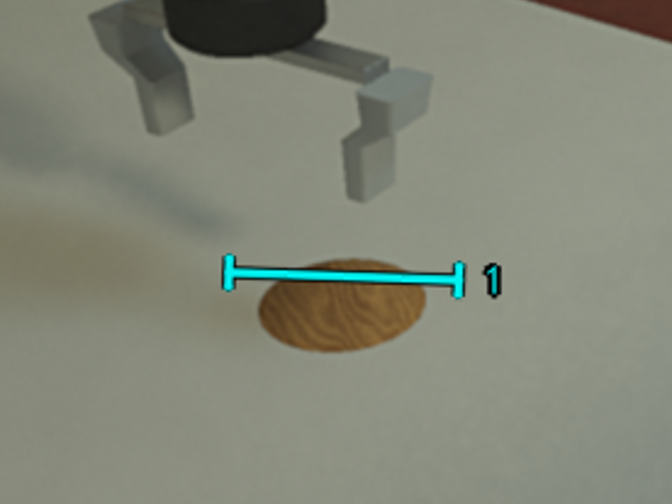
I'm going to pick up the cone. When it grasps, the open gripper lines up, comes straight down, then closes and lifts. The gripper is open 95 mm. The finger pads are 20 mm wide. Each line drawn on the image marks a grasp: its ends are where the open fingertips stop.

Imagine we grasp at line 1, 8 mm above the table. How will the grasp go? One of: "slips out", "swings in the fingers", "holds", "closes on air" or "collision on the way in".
slips out
